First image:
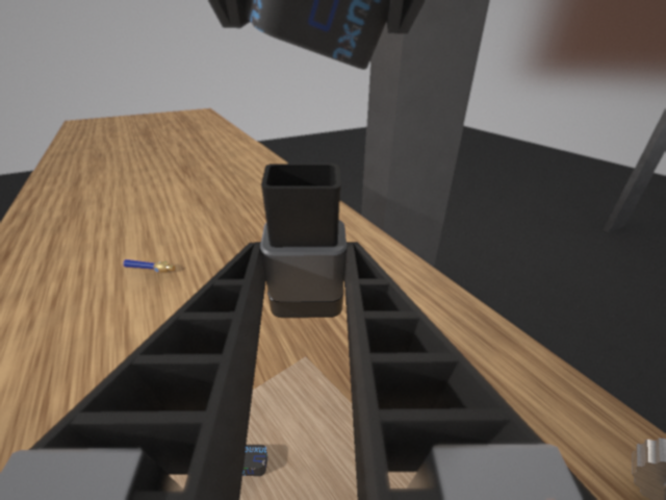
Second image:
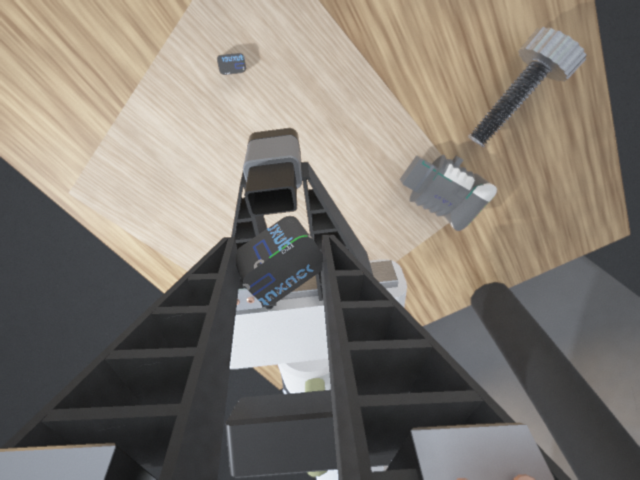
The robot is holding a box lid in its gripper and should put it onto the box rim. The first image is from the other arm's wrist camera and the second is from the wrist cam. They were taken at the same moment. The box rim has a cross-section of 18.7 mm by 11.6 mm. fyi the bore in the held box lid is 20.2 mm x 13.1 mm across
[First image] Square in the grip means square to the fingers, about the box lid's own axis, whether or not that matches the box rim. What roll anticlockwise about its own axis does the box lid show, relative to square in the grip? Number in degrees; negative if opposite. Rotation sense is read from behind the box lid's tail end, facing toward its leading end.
28
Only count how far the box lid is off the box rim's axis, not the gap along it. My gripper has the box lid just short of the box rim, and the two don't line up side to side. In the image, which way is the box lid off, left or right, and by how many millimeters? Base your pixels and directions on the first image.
Right, 2.1 mm
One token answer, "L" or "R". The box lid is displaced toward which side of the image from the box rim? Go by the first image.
R
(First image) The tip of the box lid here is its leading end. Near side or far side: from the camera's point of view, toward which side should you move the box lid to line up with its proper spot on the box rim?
Near side
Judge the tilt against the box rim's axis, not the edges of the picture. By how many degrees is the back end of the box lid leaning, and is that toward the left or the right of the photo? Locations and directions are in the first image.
21°, toward the right.
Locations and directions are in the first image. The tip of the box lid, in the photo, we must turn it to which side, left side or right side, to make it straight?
right
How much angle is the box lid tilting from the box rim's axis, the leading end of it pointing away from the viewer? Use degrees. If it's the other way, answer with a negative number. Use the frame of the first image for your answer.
-3
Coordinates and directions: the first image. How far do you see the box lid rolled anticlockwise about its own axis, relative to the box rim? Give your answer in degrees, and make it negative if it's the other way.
20
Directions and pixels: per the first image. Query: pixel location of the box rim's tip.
(301, 175)
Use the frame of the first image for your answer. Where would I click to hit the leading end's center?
(306, 42)
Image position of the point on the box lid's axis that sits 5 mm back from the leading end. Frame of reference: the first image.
(315, 11)
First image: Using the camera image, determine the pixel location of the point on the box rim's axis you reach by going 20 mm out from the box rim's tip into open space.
(297, 86)
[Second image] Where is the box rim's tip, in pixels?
(271, 201)
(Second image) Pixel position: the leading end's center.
(273, 248)
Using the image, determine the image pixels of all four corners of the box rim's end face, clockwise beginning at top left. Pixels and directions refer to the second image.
(242, 191), (293, 185), (298, 211), (250, 217)
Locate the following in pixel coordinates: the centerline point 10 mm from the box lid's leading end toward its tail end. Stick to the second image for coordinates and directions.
(284, 268)
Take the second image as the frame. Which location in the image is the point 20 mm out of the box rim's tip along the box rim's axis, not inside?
(269, 236)
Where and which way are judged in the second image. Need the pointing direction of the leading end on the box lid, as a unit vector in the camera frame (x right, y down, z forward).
[-0.39, -0.54, 0.74]
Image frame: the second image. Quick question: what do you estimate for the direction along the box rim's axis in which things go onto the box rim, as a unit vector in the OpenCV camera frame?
[-0.05, -0.67, 0.74]
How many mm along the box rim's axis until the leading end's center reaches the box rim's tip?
27.5 mm
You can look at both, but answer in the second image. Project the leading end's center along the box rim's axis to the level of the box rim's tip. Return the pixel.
(276, 198)
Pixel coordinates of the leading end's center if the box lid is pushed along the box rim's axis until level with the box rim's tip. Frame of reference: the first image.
(309, 172)
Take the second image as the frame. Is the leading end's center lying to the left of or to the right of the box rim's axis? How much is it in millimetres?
1.7 mm right
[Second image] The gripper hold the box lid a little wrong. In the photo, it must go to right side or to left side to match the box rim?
Left side
